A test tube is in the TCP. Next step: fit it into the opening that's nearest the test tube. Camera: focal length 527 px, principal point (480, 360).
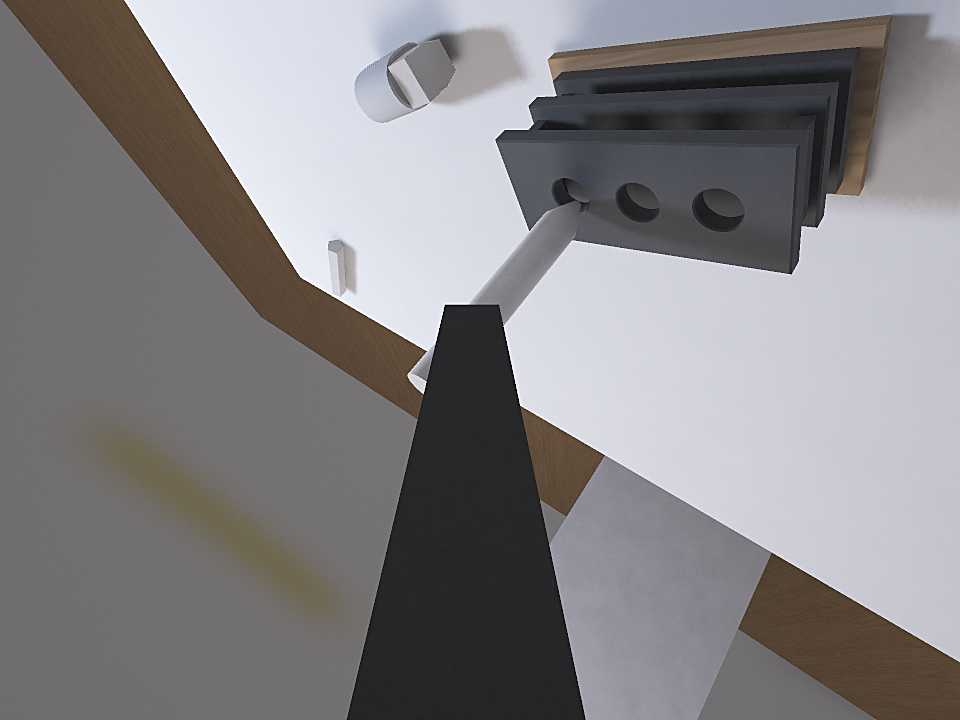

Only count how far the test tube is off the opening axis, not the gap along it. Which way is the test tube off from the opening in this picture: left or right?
right
